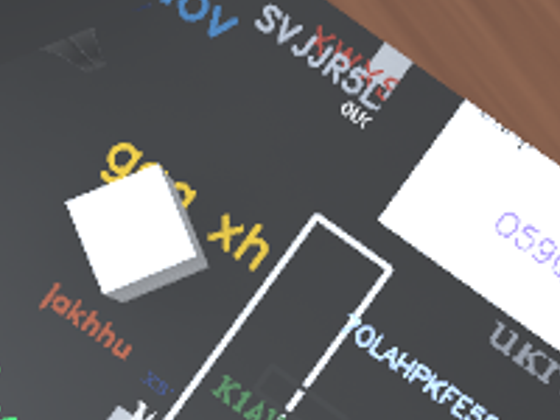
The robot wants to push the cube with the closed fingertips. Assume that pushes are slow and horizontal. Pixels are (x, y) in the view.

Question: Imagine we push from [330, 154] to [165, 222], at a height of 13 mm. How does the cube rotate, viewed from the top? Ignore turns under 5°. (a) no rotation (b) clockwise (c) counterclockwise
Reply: a
